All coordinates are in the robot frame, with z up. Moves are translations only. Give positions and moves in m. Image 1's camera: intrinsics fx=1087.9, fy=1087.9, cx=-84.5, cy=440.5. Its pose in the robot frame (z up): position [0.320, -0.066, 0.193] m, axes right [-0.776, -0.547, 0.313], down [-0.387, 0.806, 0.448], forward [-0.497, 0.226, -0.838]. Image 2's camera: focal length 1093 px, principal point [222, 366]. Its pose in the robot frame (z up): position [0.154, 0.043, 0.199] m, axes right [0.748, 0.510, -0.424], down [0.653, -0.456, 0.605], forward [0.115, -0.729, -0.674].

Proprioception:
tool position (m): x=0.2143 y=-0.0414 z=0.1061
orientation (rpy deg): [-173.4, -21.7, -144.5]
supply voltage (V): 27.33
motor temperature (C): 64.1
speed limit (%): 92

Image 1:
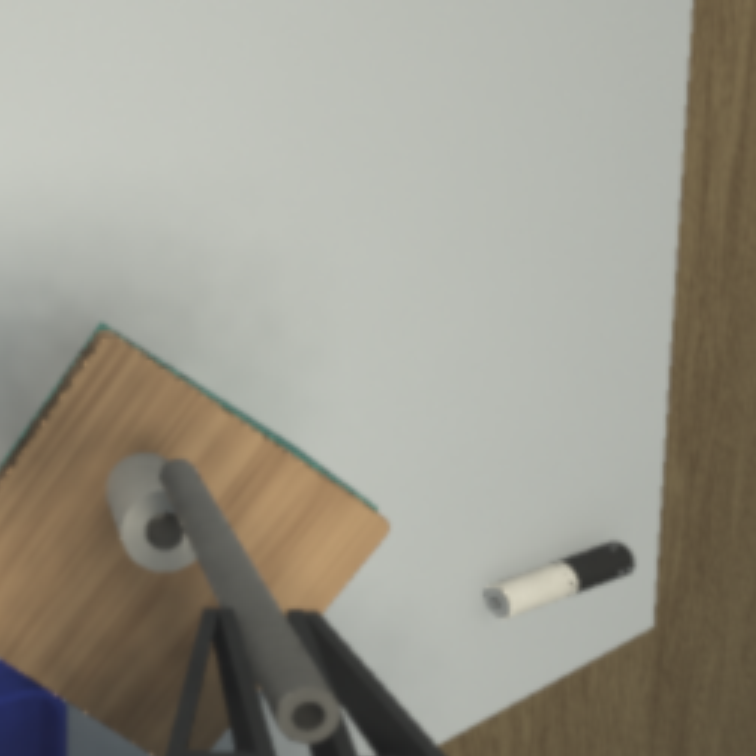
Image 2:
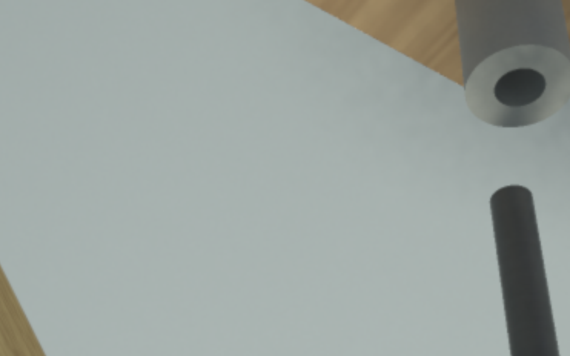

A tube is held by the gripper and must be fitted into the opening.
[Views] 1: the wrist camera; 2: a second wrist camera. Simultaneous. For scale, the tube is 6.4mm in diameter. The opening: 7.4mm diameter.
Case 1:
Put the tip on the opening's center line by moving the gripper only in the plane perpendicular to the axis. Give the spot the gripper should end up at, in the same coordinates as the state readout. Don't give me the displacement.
x=0.2078 y=-0.0304 z=0.1093
